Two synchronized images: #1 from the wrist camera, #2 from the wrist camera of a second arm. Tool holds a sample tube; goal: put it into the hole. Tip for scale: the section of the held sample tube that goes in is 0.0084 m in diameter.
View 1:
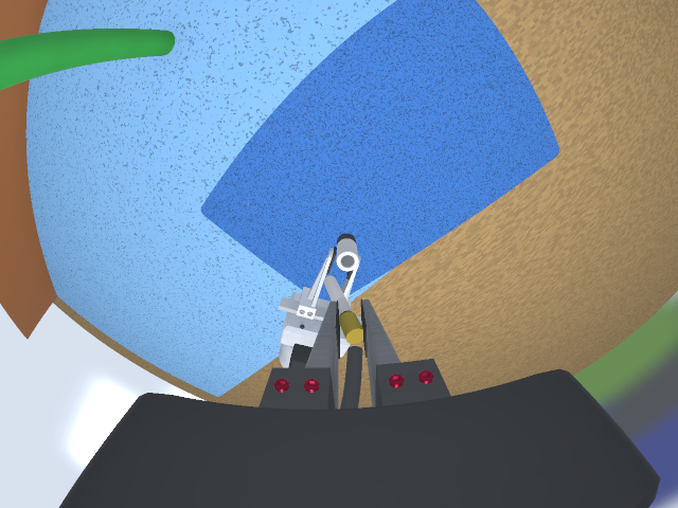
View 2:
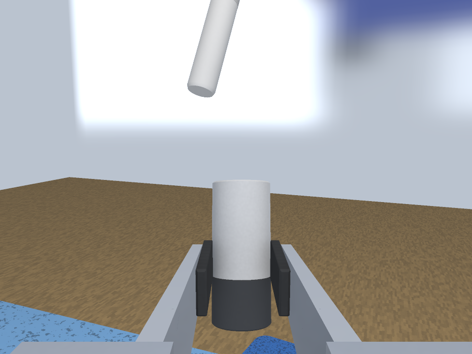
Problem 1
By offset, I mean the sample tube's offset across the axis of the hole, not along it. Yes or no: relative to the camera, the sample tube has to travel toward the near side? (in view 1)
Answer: Yes

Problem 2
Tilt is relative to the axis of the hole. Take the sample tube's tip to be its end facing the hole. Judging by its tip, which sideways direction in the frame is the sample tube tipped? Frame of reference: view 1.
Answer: Left

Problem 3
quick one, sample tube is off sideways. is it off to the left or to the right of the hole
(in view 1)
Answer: to the left

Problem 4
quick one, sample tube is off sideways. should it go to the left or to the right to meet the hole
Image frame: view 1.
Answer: to the right

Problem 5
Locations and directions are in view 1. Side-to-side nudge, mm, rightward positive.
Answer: 12.8 mm
